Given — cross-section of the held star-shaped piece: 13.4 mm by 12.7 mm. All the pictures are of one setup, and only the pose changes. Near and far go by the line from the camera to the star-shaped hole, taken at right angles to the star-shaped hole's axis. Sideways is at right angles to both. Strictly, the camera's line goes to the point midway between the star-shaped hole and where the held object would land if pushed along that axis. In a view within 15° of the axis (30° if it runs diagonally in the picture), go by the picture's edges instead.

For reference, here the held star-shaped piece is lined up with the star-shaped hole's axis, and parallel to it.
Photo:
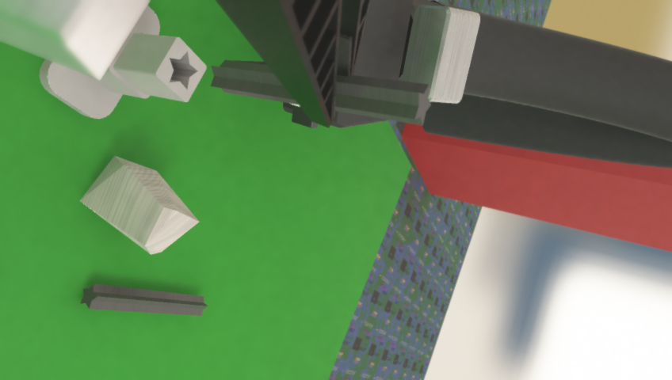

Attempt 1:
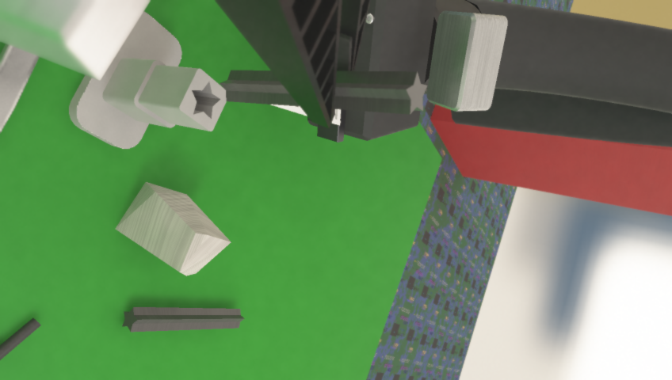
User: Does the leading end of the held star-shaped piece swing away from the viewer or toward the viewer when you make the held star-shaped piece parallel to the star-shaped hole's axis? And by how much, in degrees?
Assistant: Toward, 5 degrees
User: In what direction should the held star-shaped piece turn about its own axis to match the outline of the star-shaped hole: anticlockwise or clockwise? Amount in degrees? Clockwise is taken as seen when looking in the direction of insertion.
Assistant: Clockwise, 20 degrees
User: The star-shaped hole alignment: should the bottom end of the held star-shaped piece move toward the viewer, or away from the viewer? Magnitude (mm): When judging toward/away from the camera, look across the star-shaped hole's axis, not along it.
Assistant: Toward, 3.9 mm
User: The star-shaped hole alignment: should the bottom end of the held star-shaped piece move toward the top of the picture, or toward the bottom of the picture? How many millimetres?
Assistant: Down, 7.4 mm

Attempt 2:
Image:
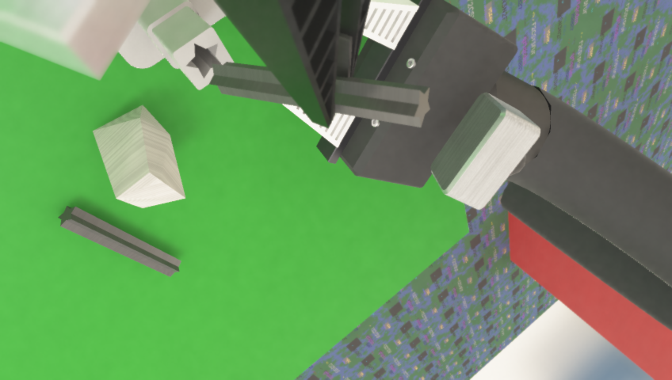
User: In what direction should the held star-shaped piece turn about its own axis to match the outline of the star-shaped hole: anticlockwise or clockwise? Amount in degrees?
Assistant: Anticlockwise, 1 degree
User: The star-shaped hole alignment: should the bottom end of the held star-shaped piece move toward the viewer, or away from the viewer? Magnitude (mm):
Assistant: Toward, 1.6 mm

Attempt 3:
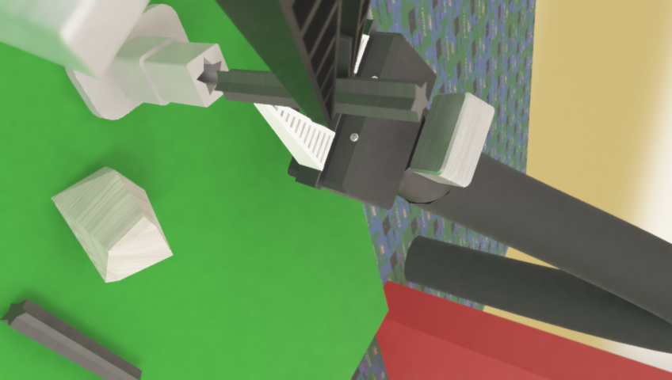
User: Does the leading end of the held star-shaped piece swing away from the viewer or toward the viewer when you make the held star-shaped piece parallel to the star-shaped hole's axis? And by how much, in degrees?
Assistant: Toward, 2 degrees
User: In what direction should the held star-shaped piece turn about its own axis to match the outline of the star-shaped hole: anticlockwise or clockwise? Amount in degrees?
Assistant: Clockwise, 13 degrees
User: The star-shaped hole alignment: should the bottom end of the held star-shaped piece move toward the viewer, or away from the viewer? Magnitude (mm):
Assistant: Away, 3.5 mm
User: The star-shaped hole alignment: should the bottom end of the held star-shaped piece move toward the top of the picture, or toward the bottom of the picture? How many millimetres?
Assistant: Up, 2.7 mm

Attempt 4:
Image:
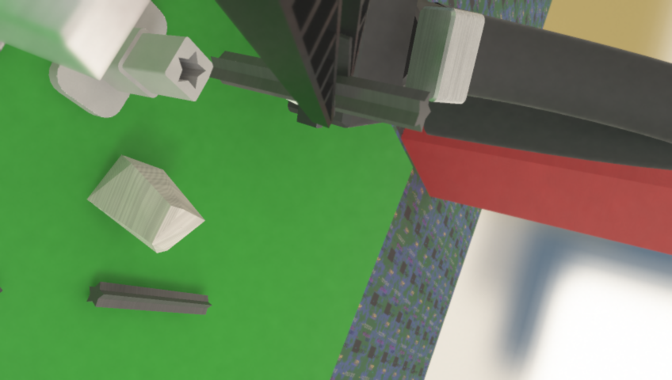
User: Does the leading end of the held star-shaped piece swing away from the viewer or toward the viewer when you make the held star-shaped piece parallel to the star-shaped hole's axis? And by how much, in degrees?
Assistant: Away, 1 degree
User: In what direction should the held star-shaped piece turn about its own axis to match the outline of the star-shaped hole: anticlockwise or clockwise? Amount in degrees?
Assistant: 0 degrees
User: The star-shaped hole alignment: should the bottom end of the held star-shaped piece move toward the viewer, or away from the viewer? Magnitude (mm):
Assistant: Away, 4.7 mm
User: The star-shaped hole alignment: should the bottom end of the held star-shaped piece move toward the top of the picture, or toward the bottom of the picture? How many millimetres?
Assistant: Down, 2.8 mm

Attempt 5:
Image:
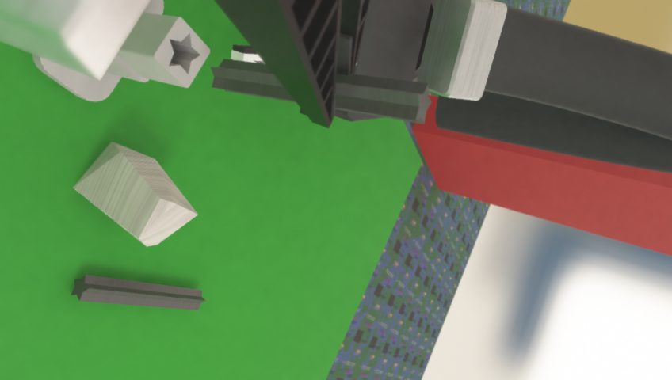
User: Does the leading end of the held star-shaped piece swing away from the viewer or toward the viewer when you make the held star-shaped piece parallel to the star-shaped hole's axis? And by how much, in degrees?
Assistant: Away, 1 degree
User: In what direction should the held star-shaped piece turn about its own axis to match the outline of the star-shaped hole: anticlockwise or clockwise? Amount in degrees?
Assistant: Clockwise, 7 degrees
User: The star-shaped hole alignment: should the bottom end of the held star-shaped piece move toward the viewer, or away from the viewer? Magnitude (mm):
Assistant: Toward, 10.1 mm
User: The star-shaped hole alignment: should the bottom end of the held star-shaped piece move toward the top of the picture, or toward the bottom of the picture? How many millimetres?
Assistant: Up, 5.7 mm

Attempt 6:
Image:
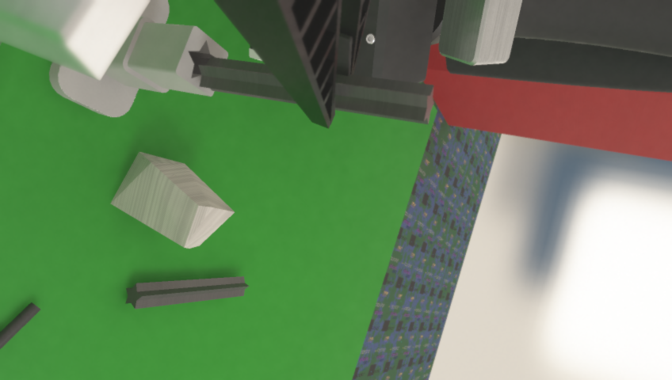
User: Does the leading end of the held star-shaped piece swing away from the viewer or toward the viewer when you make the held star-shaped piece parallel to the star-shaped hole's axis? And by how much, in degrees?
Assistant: Away, 9 degrees
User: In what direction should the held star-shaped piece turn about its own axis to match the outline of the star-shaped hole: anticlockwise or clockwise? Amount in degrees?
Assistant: Anticlockwise, 4 degrees
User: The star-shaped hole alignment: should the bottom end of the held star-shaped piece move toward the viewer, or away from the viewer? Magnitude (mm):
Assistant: Toward, 1.7 mm
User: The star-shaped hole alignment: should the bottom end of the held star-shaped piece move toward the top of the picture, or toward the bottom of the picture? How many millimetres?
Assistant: Up, 4.3 mm

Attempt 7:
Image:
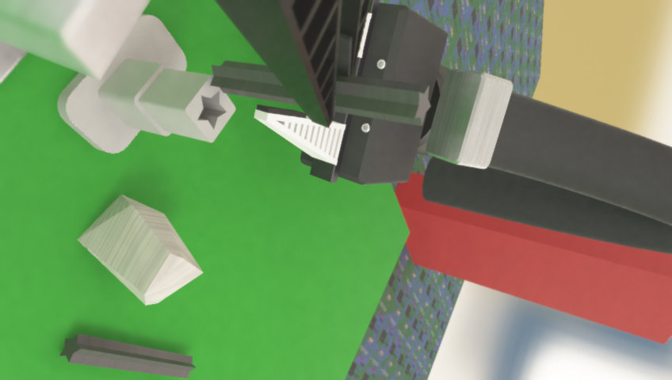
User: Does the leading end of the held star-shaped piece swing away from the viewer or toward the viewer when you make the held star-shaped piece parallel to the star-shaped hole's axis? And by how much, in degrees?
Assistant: 0 degrees
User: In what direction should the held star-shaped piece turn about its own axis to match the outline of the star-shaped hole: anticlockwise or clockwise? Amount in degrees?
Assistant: Clockwise, 6 degrees
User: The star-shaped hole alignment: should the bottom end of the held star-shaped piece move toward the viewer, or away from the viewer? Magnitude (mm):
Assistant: Toward, 1.8 mm
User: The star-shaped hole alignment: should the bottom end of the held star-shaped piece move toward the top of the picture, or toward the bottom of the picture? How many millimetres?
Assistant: Down, 14.1 mm
